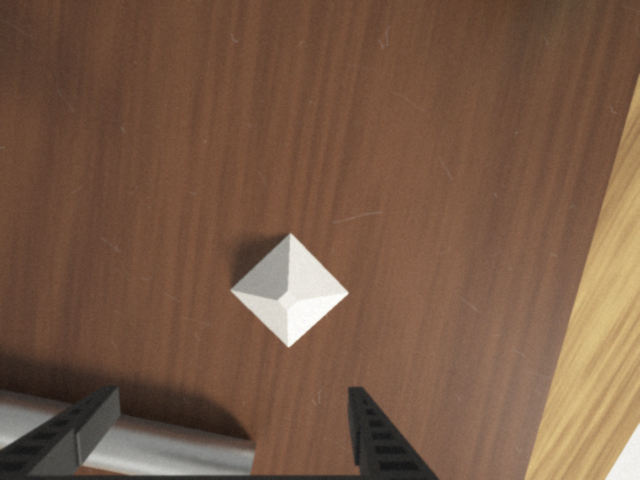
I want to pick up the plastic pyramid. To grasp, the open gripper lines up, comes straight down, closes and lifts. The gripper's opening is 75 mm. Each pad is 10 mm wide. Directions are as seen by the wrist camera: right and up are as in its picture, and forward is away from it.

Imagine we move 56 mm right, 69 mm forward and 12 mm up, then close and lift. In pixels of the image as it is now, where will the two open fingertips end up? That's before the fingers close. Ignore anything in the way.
(300, 323) and (453, 324)

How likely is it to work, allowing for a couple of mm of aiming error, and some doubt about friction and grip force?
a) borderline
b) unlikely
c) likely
b

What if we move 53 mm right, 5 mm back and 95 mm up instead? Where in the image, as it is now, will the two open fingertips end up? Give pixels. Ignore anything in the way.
(278, 106) and (512, 109)

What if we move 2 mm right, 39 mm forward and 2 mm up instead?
(168, 361) and (347, 362)

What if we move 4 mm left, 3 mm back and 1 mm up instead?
(102, 400) and (335, 401)

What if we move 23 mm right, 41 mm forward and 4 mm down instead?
(219, 373) and (396, 374)

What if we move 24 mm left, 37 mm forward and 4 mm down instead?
(104, 377) and (285, 377)

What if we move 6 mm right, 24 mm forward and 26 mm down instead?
(163, 443) and (358, 443)
